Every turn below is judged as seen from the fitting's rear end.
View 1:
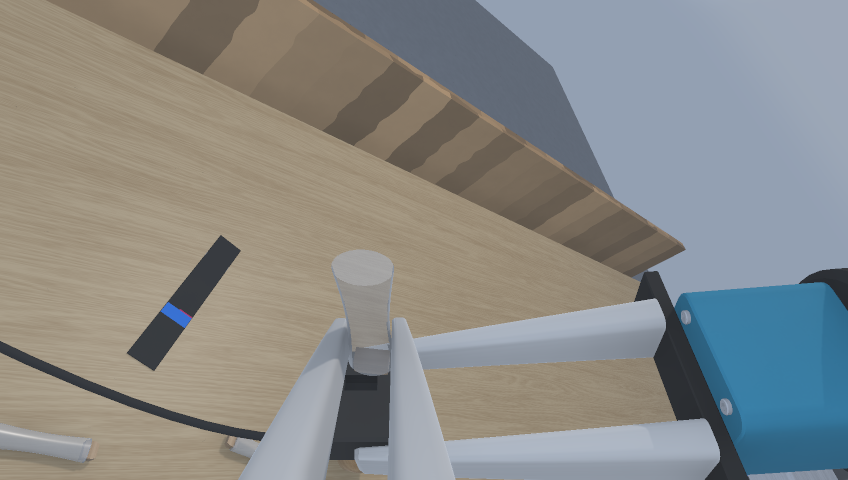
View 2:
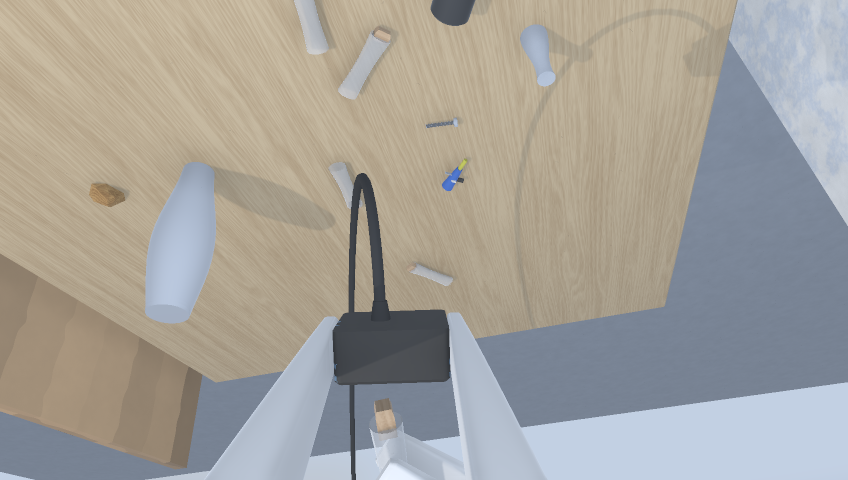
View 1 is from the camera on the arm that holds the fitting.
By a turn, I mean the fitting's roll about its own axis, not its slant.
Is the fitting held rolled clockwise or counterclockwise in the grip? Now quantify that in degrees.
Clockwise, 7°
